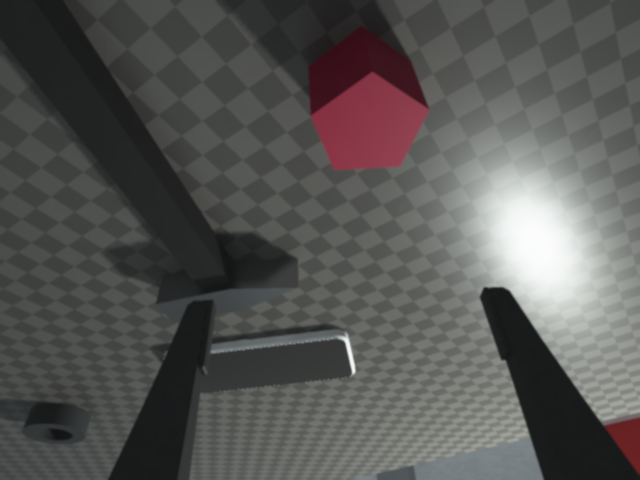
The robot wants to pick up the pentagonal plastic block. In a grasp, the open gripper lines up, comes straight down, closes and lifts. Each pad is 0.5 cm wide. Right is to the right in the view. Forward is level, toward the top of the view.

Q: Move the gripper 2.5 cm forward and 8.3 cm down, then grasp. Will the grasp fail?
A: No
